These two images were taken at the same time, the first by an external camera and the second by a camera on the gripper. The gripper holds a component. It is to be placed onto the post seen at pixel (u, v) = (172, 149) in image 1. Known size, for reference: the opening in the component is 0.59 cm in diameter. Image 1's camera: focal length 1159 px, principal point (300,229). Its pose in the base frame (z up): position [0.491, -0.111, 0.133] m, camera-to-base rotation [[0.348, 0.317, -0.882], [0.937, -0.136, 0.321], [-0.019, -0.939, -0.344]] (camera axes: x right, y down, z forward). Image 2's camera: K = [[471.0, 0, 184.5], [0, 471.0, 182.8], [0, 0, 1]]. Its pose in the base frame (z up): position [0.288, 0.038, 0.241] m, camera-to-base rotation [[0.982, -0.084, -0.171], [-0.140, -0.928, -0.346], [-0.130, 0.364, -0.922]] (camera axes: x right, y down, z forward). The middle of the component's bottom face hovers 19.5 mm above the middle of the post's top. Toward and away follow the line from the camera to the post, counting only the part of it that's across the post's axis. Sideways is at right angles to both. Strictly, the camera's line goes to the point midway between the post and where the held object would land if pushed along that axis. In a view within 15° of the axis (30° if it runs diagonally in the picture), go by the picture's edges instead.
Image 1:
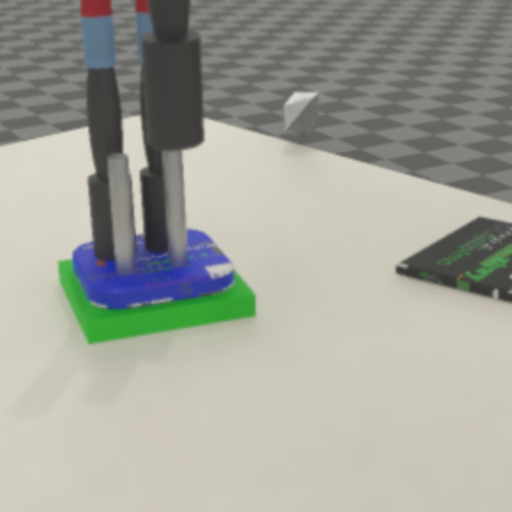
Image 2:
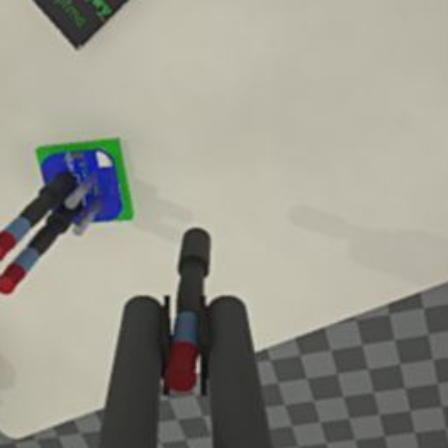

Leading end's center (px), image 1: (176,141)
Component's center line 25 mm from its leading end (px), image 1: (170,26)
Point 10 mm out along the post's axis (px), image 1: (170,113)
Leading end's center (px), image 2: (196,240)
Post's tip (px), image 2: (70,203)
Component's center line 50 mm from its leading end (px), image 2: (188,313)
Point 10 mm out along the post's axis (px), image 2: (63,212)
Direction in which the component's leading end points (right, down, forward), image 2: [0.08, -0.36, 0.93]
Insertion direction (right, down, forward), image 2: [0.13, -0.36, 0.92]
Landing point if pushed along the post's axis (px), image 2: (201,219)
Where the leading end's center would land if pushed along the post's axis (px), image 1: (180,227)
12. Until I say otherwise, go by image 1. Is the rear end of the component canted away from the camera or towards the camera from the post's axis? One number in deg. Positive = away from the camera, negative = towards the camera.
-3
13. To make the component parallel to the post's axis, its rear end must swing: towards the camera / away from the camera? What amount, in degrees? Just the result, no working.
Away, 3 deg
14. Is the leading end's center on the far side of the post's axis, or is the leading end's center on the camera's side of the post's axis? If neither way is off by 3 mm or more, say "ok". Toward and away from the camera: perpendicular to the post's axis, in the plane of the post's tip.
Camera's side
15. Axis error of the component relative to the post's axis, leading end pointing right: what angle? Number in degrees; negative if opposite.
0
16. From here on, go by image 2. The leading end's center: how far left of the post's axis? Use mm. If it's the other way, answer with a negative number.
-57.1
